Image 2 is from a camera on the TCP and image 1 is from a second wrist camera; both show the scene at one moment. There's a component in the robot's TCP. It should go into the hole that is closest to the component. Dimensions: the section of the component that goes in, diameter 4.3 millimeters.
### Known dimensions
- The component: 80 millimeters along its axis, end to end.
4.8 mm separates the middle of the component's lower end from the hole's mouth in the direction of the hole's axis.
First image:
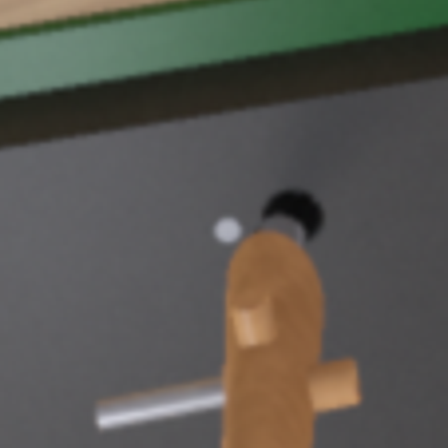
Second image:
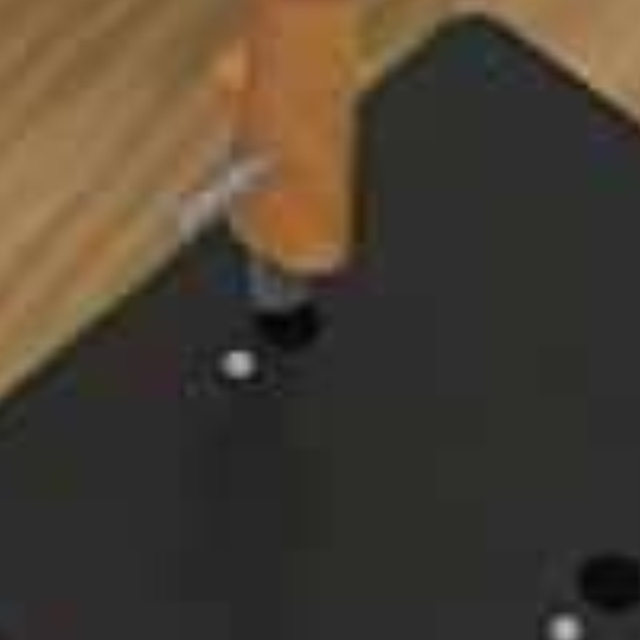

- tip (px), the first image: [278, 240]
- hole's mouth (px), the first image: [293, 217]
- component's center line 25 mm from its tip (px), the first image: [268, 422]
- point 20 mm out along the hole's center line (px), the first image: [279, 357]
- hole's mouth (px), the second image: [288, 321]
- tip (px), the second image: [277, 289]
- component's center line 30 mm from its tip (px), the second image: [305, 43]
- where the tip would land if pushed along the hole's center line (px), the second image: [273, 321]
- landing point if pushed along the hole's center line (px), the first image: [282, 210]

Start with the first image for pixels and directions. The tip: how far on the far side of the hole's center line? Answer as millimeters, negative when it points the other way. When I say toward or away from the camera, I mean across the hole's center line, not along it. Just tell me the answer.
-0.6

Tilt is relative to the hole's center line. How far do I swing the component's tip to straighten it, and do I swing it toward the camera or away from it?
2°, toward the camera

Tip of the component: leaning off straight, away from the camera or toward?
Away

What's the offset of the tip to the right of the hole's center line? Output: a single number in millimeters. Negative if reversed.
-1.0
